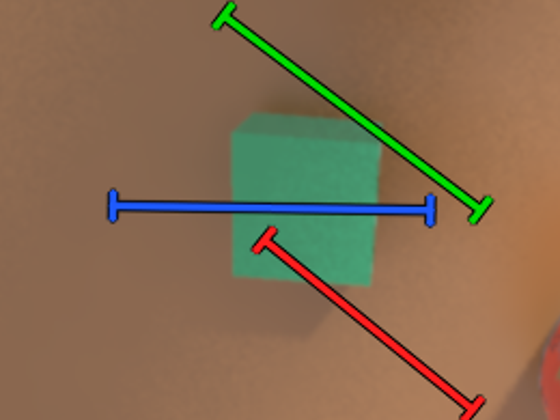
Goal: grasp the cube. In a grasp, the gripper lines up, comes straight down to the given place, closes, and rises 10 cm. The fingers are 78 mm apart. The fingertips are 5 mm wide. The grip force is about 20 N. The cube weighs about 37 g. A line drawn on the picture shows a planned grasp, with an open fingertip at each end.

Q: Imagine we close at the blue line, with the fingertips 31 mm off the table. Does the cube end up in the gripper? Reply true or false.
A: true
